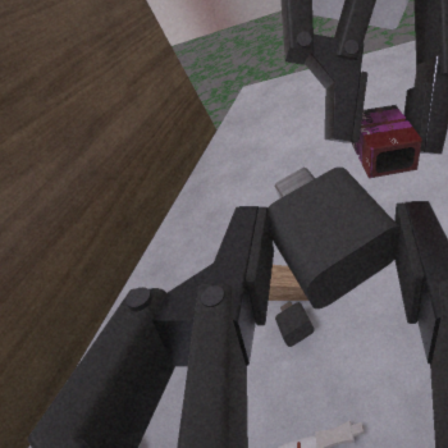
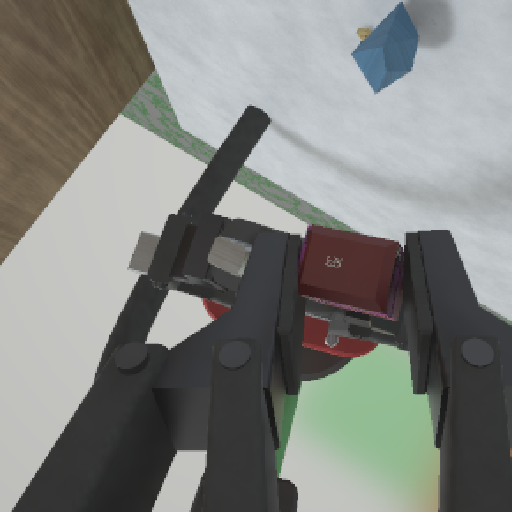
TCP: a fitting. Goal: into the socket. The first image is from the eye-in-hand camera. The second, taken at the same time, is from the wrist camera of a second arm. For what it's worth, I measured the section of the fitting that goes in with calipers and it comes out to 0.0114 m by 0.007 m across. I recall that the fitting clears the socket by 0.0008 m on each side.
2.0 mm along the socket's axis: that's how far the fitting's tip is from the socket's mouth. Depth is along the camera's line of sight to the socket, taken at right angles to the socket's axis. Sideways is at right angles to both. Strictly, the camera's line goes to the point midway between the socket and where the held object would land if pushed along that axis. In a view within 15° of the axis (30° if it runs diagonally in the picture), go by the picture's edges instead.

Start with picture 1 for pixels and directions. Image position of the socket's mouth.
(395,160)
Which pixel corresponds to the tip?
(292,181)
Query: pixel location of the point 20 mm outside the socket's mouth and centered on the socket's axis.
(422,204)
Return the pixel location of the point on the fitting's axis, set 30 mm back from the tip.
(347,255)
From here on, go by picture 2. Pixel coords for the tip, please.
(226,255)
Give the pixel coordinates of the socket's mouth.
(364,282)
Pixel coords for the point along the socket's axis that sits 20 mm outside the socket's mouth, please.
(377,292)
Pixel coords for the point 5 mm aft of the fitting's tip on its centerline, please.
(240,258)
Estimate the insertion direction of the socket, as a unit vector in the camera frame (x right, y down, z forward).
[-0.21, -0.34, -0.92]
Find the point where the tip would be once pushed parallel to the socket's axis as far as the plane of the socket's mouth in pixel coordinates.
(223,253)
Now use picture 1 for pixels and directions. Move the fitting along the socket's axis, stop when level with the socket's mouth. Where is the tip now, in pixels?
(290,177)
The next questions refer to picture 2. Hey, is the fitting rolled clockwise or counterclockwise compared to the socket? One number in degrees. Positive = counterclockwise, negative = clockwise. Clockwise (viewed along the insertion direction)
9.0
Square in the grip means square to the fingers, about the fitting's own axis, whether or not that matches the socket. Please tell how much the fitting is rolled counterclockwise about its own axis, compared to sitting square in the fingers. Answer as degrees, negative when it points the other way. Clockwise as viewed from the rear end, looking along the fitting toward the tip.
6.7
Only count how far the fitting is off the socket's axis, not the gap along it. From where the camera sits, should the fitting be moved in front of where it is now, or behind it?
in front
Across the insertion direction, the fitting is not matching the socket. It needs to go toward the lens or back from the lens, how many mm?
Toward the lens, 32.8 mm.
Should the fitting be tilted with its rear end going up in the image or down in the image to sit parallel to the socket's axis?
Down
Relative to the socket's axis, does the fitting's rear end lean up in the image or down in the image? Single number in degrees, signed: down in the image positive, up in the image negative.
-8.6
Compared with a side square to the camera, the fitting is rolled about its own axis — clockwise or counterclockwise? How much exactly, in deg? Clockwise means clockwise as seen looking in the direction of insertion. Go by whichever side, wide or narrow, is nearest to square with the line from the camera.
Counterclockwise, 8.4°
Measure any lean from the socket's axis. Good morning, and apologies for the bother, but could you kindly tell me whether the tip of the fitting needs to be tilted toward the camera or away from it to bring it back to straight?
Toward
